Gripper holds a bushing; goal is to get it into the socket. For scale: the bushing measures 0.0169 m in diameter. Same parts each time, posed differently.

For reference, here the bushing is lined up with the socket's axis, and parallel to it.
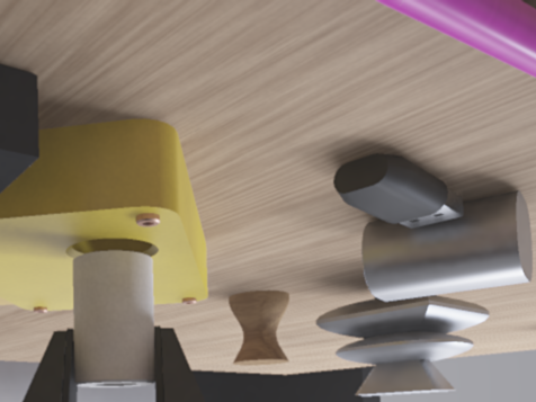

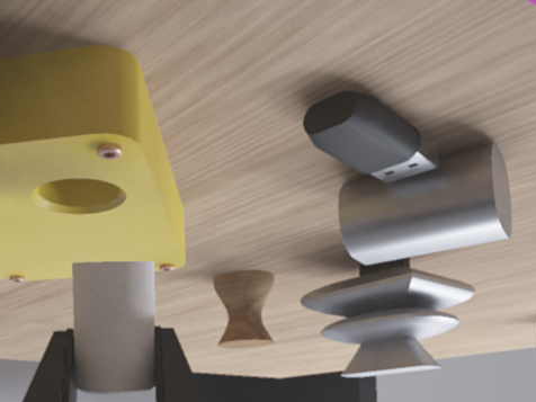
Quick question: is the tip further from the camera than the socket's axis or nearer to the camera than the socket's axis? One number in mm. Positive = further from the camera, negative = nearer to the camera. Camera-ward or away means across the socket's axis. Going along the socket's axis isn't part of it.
-0.7
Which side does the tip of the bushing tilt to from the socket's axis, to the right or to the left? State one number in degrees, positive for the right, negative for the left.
0
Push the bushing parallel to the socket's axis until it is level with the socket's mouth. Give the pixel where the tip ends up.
(111,196)

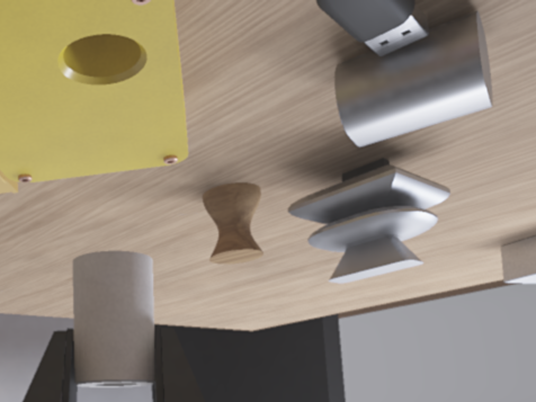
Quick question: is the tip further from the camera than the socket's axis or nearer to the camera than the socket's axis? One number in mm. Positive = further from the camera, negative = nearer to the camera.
-3.5
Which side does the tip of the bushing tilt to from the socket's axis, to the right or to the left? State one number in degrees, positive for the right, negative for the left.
3
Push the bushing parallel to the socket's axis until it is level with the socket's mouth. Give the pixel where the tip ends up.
(97,52)

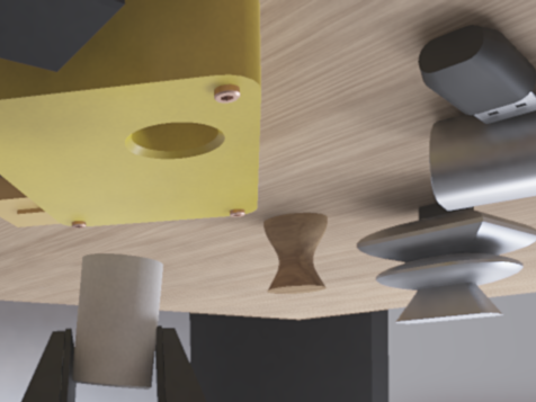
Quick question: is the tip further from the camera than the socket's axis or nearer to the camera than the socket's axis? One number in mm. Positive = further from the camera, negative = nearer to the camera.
6.8
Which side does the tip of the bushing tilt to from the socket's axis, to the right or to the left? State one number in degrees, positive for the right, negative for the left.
7
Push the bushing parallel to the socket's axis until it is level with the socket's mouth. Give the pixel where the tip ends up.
(120,156)

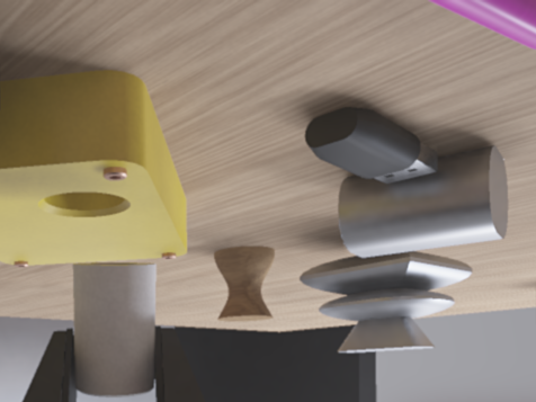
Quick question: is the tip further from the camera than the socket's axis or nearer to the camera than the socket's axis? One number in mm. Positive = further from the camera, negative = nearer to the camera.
-6.2
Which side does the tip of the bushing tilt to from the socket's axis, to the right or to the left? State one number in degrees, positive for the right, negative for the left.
1
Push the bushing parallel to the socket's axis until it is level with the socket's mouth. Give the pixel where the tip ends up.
(113,196)

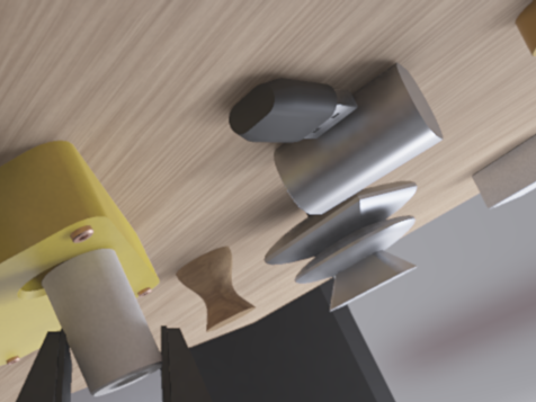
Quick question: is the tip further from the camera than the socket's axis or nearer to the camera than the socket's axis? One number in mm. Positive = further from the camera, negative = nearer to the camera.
-1.2
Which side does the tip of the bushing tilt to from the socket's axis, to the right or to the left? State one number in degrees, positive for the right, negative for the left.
2
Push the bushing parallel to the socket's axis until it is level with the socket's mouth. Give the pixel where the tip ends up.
(77,267)

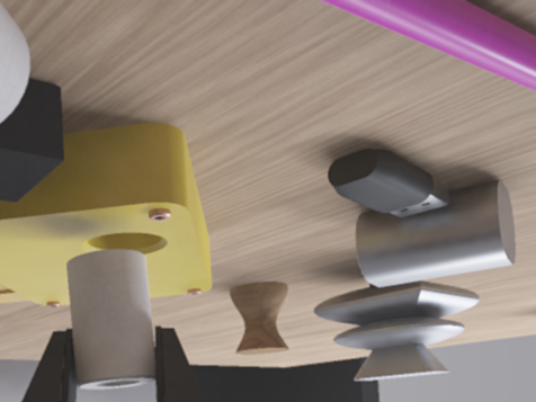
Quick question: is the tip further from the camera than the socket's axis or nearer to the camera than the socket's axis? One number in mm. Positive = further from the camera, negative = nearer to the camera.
-10.3
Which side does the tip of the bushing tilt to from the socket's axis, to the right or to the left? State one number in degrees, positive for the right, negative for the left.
-3
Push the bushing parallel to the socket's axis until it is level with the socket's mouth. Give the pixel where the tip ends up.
(104,232)

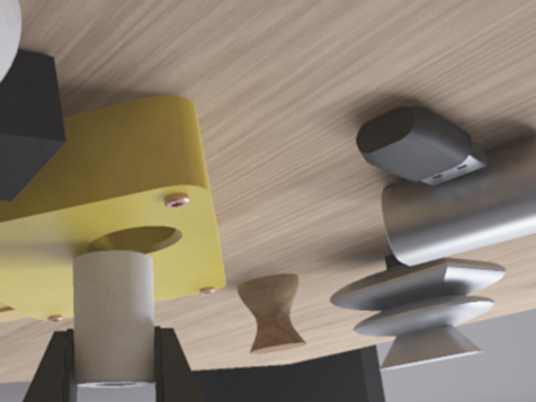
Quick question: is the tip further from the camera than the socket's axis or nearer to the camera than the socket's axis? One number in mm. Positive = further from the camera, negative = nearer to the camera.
5.1
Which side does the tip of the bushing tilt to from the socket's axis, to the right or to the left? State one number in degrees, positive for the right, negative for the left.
7
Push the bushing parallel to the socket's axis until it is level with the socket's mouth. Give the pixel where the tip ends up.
(111,253)
